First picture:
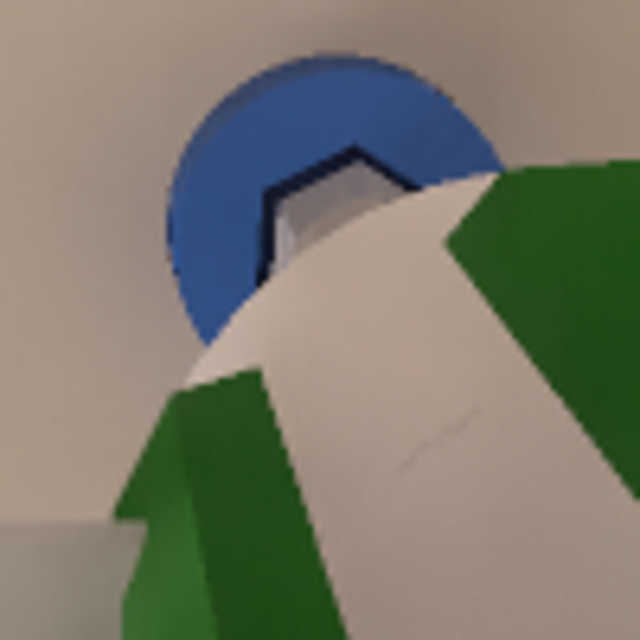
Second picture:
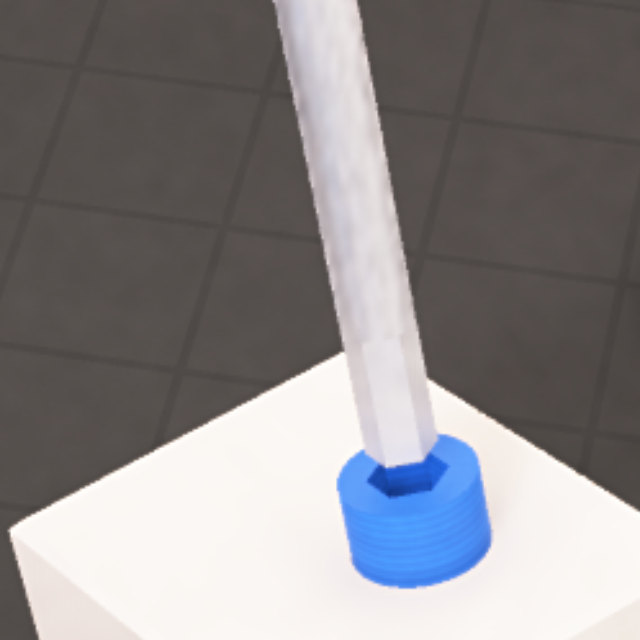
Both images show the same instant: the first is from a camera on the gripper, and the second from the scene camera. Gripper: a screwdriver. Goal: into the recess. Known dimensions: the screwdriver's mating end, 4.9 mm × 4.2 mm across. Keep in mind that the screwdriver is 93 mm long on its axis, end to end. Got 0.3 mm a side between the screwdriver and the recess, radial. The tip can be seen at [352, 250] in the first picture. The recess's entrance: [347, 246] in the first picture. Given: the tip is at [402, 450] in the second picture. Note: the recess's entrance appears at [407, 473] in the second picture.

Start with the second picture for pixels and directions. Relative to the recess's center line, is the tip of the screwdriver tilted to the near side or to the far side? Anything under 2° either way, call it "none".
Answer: none
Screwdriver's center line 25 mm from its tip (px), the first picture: [424, 375]
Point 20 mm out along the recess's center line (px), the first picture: [401, 340]
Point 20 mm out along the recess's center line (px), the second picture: [357, 212]
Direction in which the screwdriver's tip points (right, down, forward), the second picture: [0.21, 0.78, 0.59]
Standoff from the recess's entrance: 1.8 mm
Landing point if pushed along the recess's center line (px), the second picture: [406, 473]
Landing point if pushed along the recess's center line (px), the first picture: [347, 242]

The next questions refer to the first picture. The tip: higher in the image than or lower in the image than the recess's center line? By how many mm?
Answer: 0.1 mm higher

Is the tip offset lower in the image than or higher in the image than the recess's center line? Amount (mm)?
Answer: 0.1 mm higher
